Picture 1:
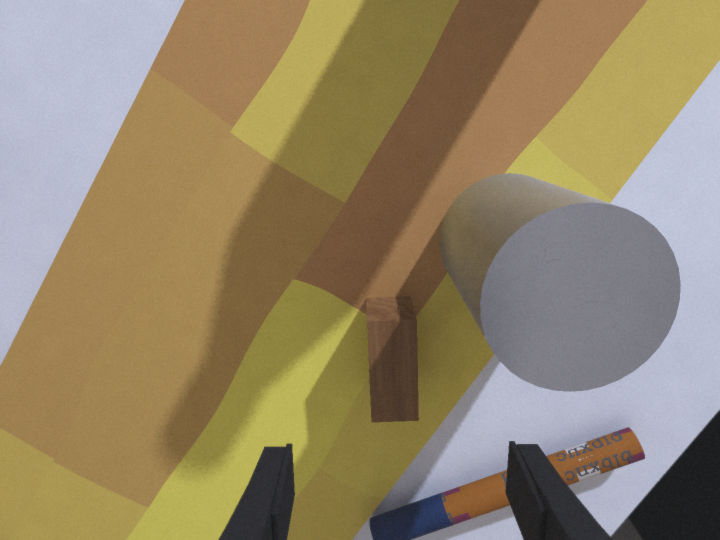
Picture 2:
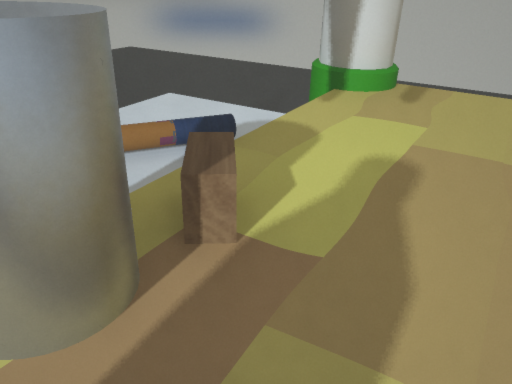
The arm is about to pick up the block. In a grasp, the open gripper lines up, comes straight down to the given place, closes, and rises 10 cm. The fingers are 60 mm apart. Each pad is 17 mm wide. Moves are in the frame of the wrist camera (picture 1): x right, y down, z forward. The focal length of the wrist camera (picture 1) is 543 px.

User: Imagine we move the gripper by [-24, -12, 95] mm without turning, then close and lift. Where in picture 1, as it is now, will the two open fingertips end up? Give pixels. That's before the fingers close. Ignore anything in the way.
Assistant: [265, 365] and [397, 364]

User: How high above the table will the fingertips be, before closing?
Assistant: 18 mm

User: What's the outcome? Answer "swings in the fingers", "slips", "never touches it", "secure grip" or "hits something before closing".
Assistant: hits something before closing

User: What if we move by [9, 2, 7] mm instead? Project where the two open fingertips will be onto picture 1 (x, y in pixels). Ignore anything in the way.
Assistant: [326, 465] and [530, 463]

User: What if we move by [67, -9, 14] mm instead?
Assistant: [516, 422] and [712, 420]

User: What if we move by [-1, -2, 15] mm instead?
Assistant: [297, 443] and [491, 441]

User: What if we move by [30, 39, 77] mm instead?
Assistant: [387, 494] and [528, 492]

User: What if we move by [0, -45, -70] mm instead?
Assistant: [237, 341] and [632, 336]
